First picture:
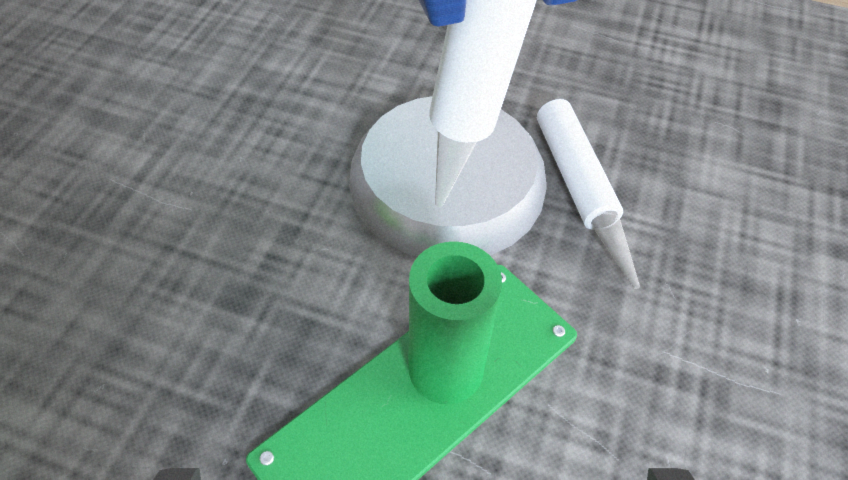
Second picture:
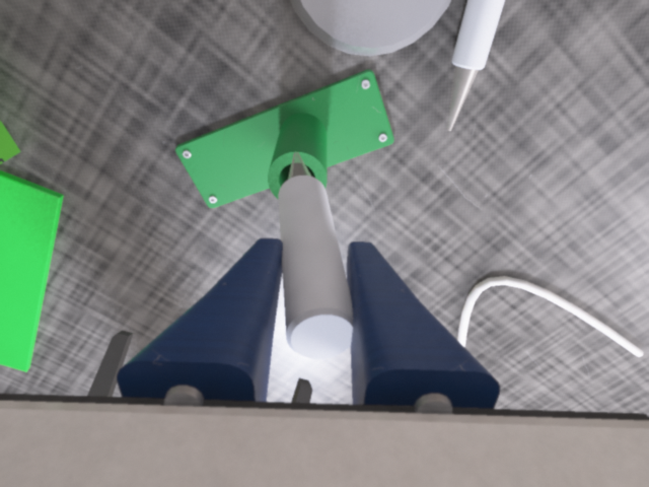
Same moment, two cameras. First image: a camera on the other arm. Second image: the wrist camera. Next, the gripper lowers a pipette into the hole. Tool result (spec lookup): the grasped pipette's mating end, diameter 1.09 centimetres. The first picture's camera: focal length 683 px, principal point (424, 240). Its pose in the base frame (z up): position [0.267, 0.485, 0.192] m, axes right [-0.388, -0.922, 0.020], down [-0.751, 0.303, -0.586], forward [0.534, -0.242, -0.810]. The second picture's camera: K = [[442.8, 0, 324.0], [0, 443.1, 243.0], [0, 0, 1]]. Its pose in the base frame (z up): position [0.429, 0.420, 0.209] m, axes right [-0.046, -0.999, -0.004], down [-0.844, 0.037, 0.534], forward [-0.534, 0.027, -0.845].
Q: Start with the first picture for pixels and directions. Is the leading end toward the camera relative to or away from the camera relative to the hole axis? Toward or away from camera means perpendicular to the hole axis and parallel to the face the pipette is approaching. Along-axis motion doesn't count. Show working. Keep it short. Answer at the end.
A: The first picture: leading end at (439, 203), hole at (455, 279)
The second picture: leading end at (296, 154), hole at (297, 180)
Let g be the gap along the axis, d the offset away from the first picture's camera, and s the offset to the right in the first picture
s ≈ -6.1 mm
In the first picture it looks 19.4 mm out along the axis: 0.54 g + 0.84 d + 0.03 s = 19.4
In the second picture it looks -9.3 mm out along the axis: 0.41 g - 0.87 d + 0.25 s = -9.3
Solving: g = 12.9 mm, d = 15.0 mm
Answer: away
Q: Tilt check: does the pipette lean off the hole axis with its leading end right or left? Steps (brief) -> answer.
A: Leading end at (439, 203)
50 mm back along its center line: (479, 55)
If it were straight, that would be at (448, 51)
The difference has a component of 31.1 px right
At about 4.85 px/mm, that's 31.1 / 4.85 = 6.4 mm
Its rear end leans asin(6.4 / 50) = 7° that way, so its leading end points left
Answer: left
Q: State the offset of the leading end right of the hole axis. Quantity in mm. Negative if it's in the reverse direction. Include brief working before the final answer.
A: Leading end at (439, 203), hole at (455, 279)
Gap along the axis ≈ 12.9 mm
Pushed straight in, it lands at (437, 232)
Its miss has a component of 22.1 px left
Scale that way ≈ 3.65 px/mm
Offset = 22.1 / 3.65 = 6.1 mm
Answer: -6.1
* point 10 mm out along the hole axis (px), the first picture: (457, 258)
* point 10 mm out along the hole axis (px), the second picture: (295, 190)
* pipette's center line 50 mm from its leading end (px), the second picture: (306, 228)
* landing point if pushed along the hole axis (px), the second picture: (298, 143)
